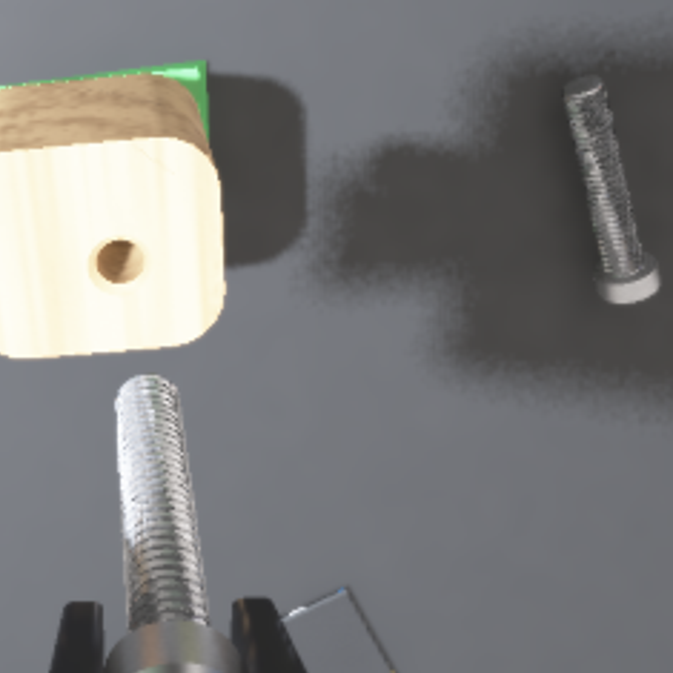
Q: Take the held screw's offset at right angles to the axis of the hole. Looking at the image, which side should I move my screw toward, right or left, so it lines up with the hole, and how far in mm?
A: Left, 2 mm
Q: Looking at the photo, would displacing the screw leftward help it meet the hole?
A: Yes
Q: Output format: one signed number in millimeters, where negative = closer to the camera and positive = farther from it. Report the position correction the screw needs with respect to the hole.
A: 8
